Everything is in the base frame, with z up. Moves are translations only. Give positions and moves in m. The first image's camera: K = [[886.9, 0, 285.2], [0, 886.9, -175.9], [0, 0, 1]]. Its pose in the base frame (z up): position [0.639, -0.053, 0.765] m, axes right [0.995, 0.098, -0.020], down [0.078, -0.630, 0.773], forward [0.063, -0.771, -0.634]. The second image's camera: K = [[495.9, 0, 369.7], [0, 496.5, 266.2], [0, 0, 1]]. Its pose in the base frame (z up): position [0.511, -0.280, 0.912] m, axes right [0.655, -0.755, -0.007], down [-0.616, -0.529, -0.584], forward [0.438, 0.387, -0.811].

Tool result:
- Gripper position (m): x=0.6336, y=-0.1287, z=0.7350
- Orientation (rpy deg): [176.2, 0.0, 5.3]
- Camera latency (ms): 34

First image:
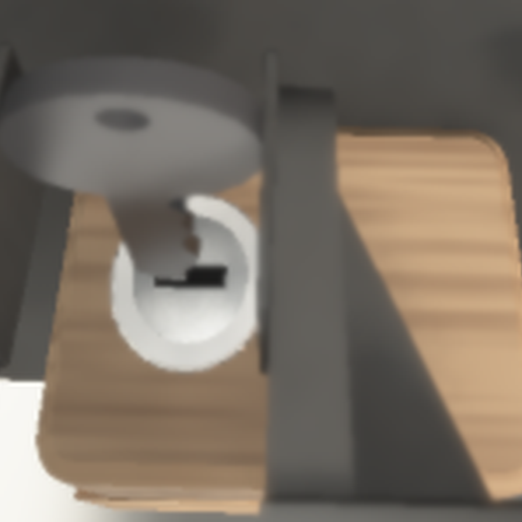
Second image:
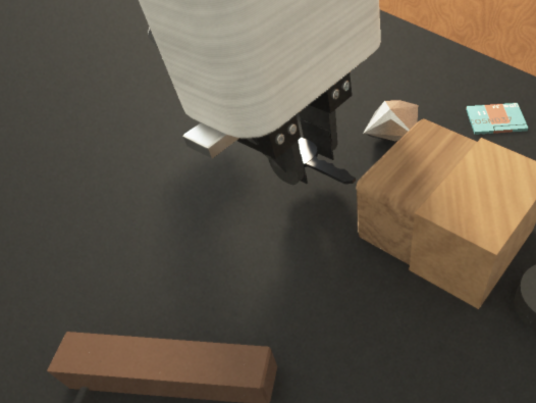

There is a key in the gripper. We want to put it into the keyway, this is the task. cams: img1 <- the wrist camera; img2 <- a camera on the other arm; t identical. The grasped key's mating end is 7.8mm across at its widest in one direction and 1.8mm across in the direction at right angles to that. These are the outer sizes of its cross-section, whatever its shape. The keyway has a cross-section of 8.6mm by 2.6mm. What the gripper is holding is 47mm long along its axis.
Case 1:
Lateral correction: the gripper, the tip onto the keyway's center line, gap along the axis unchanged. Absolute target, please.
x=0.6343, y=-0.1286, z=0.7334
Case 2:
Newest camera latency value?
34 ms
